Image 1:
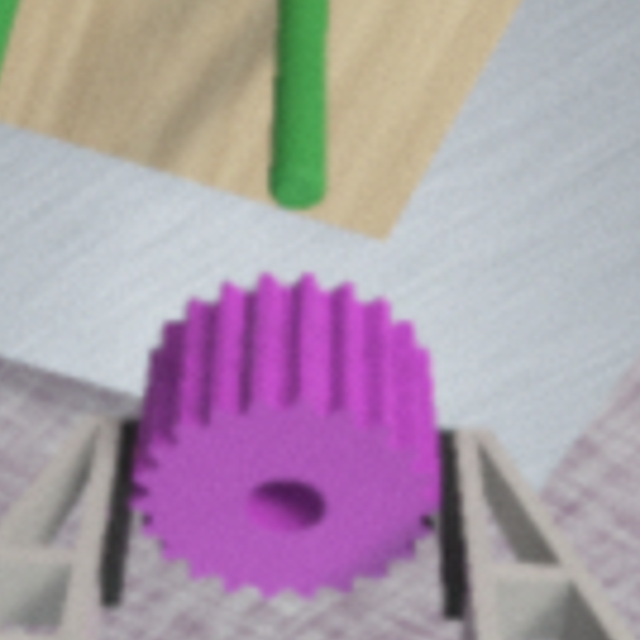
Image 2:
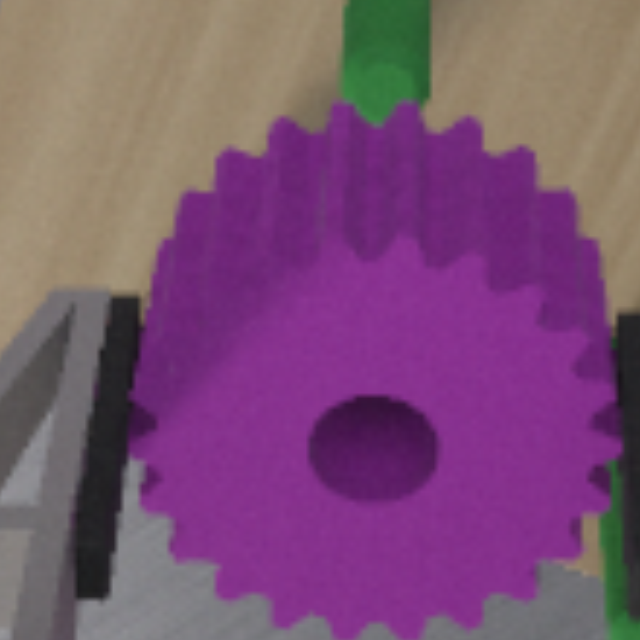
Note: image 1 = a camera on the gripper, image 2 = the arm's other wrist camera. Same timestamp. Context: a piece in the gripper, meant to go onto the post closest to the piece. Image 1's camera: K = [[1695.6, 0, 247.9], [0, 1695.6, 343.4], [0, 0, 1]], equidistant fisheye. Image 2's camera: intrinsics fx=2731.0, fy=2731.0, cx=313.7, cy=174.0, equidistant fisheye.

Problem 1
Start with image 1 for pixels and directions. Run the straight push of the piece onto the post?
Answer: Yes. It's lined up and straight, so guide it straight on.
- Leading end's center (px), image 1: (290, 379)
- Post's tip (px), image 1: (296, 194)
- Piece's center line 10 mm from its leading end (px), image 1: (287, 461)
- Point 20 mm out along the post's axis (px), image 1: (292, 327)
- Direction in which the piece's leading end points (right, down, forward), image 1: [0.04, -0.69, 0.72]
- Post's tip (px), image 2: (385, 91)
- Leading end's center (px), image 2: (378, 301)
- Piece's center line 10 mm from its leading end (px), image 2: (375, 396)
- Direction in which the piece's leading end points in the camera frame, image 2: [0.04, -0.48, 0.88]
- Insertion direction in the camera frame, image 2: [0.04, -0.48, 0.88]
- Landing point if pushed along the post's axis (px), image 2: (386, 91)
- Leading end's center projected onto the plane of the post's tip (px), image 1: (296, 194)
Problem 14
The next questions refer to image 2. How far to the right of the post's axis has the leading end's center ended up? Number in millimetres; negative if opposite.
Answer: 0.1
